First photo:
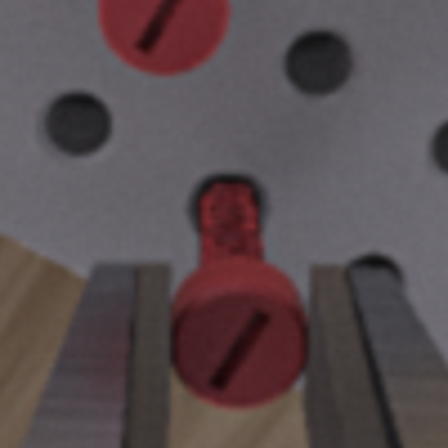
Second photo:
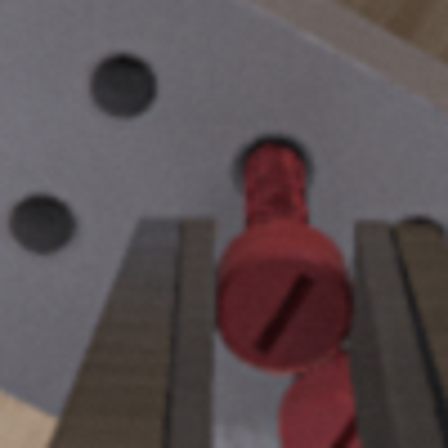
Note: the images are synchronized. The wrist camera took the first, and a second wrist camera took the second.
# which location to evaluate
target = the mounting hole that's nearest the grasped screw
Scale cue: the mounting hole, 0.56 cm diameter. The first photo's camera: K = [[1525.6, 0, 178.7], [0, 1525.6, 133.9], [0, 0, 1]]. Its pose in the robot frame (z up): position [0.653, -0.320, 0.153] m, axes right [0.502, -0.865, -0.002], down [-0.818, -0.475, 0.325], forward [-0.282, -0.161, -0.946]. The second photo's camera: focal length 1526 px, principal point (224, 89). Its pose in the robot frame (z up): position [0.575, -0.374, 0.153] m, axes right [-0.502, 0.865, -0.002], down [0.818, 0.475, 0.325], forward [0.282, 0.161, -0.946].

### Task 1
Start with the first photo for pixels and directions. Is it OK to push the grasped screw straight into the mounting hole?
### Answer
Yes. It's lined up and straight, so guide it straight in.
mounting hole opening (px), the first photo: (228, 208)
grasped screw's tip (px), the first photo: (228, 209)
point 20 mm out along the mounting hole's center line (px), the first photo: (236, 314)
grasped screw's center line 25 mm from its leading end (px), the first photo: (239, 348)
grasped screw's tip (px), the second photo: (273, 171)
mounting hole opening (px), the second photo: (273, 171)
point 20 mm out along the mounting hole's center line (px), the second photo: (281, 278)
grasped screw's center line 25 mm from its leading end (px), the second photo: (283, 312)
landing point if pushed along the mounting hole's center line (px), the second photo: (273, 171)
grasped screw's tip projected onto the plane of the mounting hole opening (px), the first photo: (228, 208)
